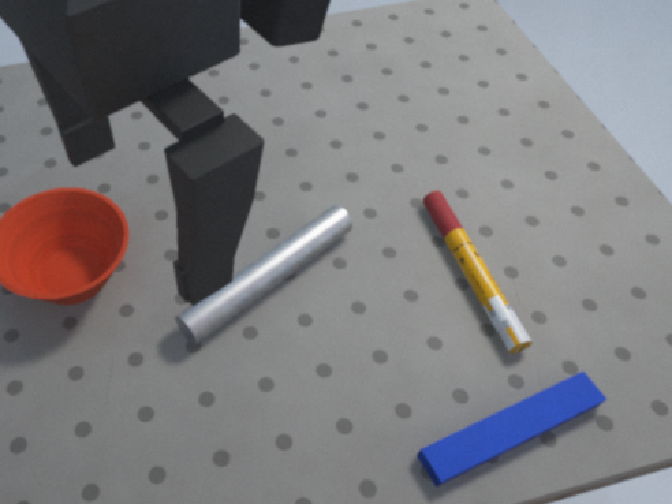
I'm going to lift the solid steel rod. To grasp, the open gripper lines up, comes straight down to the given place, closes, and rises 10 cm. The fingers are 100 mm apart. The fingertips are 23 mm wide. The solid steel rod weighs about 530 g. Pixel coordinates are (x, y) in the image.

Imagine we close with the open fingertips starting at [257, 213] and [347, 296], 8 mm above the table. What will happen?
It's held firmly, and lifts cleanly.
